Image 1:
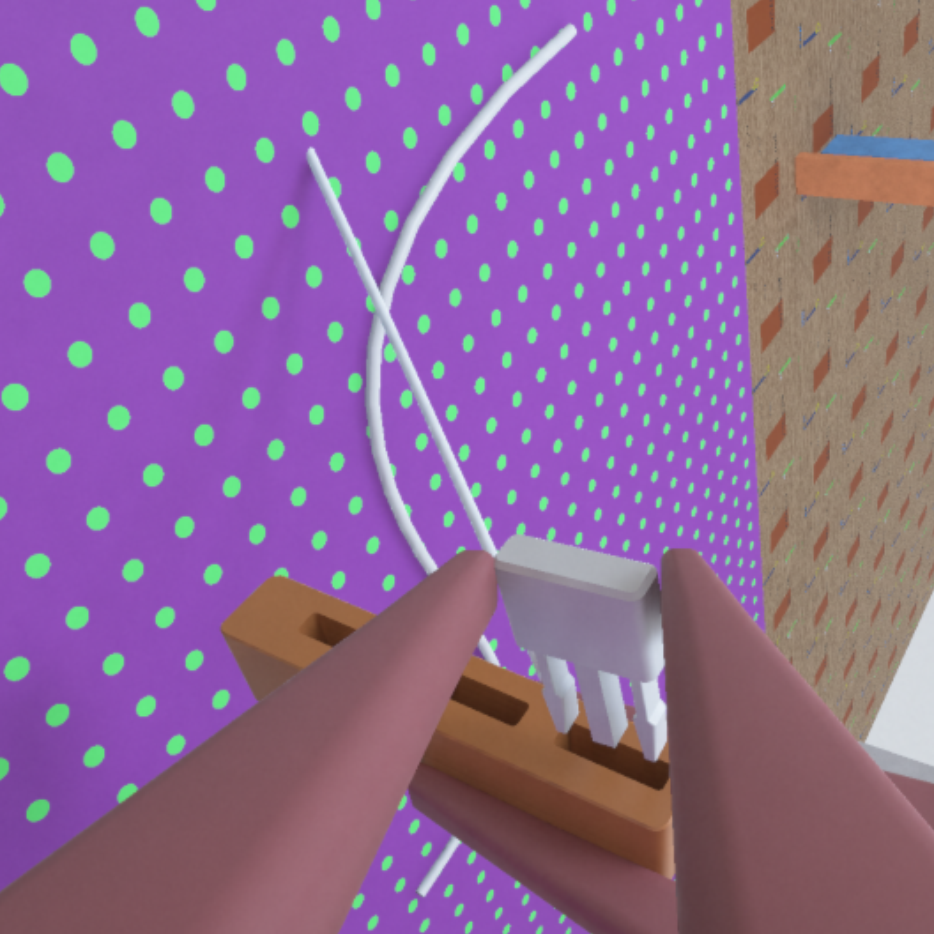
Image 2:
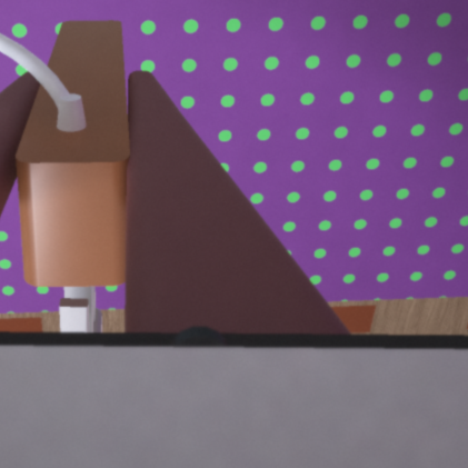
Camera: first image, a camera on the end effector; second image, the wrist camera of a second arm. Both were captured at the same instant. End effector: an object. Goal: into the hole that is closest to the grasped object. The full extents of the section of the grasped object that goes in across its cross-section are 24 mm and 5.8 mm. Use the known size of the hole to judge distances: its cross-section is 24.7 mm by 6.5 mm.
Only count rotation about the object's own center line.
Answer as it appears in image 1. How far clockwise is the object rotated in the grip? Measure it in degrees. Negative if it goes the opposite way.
+25
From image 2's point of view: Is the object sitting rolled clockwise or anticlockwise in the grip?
anticlockwise
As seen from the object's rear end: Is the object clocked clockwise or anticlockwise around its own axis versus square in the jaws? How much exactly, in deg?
clockwise, 25 degrees
